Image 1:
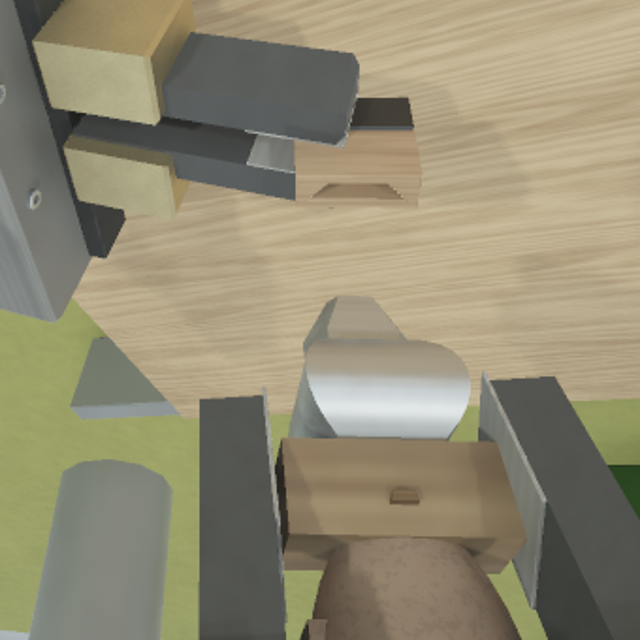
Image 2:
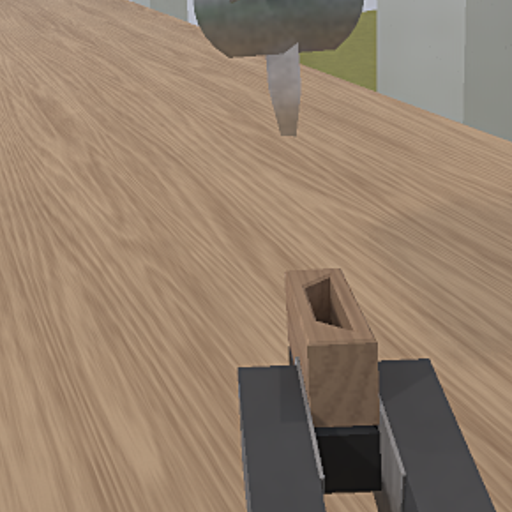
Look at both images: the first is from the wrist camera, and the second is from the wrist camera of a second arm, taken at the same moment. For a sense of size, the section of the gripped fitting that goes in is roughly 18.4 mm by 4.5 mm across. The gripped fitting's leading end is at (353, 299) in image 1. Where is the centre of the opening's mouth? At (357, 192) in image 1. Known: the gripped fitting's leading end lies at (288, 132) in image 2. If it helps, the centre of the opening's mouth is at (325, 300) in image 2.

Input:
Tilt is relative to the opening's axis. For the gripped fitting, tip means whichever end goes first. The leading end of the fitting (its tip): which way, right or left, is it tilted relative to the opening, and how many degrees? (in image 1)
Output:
Left, 5°

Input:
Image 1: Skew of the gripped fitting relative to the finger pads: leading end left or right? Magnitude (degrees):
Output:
1 degree right

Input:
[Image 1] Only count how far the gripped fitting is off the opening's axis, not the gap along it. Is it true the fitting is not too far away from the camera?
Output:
Yes

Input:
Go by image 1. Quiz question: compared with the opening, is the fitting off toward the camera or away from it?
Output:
Toward it

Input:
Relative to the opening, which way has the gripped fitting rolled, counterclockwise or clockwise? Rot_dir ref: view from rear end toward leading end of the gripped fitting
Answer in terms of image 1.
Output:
clockwise
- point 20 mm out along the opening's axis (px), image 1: (365, 276)
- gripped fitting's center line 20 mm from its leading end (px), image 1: (373, 413)
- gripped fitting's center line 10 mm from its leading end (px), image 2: (283, 65)
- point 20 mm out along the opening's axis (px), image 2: (320, 178)
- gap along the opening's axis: 28.1 mm
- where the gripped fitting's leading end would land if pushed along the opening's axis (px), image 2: (297, 310)
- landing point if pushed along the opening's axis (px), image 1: (344, 176)

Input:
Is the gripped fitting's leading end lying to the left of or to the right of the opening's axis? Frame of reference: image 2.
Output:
left

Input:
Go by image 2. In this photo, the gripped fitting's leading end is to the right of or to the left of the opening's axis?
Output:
left
